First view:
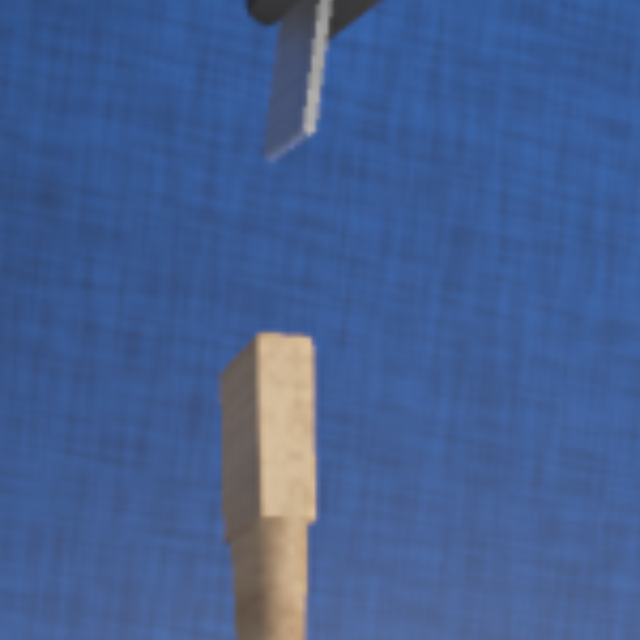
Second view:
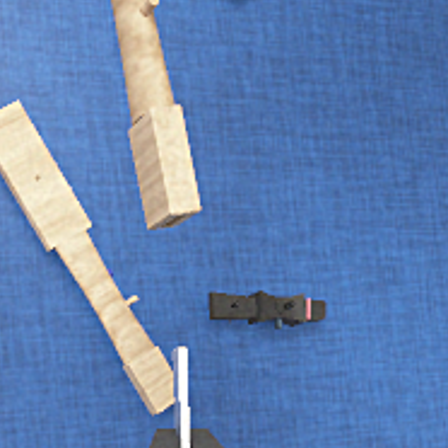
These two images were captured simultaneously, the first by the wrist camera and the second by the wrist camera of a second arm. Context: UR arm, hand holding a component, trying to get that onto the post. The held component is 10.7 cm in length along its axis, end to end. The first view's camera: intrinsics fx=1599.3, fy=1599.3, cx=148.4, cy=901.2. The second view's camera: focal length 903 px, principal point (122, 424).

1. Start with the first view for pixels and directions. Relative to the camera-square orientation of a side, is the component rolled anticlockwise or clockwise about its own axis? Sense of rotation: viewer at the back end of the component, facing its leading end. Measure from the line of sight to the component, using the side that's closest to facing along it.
clockwise
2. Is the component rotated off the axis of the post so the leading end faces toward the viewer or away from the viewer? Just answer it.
toward
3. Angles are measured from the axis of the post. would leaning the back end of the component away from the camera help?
no
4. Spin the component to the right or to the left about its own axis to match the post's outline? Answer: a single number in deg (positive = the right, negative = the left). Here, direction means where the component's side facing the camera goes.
14
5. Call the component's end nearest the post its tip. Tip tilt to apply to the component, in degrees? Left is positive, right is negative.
-8°
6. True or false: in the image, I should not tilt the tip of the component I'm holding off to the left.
True
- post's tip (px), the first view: (288, 146)
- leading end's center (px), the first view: (264, 354)
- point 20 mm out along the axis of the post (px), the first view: (265, 328)
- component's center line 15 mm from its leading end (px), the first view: (267, 497)
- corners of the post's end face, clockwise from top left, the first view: (262, 159), (303, 128), (315, 134), (273, 164)
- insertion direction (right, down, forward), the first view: [0.13, -0.99, 0.09]
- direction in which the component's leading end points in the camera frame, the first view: [-0.02, -1.00, 0.01]
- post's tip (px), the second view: (179, 347)
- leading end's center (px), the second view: (173, 221)
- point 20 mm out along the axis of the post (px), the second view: (175, 236)
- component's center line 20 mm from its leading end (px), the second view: (152, 110)
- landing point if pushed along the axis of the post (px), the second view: (178, 347)
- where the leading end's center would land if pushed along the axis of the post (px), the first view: (290, 147)
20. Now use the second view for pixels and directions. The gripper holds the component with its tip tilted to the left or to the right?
The tip is tilted to the right.
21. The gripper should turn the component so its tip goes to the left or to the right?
So the tip goes to the left.
